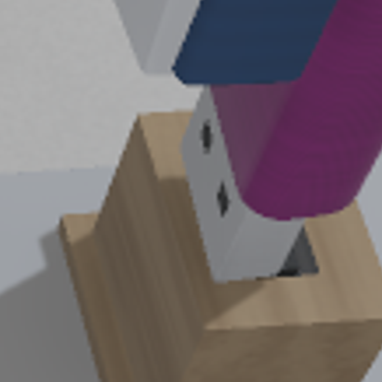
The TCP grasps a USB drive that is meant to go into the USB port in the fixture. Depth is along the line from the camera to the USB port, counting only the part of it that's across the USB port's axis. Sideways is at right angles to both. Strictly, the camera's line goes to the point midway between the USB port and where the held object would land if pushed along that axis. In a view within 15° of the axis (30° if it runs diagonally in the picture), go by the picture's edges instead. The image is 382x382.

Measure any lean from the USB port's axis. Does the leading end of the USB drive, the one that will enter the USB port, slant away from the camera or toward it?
away

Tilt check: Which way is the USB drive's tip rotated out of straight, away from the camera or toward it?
The tip is rotated 10° away from the camera.

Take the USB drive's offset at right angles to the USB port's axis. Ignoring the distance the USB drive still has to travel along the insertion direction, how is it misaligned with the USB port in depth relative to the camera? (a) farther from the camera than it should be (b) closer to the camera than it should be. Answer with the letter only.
b

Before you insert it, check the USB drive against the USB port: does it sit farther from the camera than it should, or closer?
Closer

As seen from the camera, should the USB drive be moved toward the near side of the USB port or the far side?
far

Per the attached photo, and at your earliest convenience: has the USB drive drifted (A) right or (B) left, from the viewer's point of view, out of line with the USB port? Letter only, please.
B

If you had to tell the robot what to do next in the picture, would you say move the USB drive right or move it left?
I'd say move it right.

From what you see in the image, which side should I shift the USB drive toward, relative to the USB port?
The right
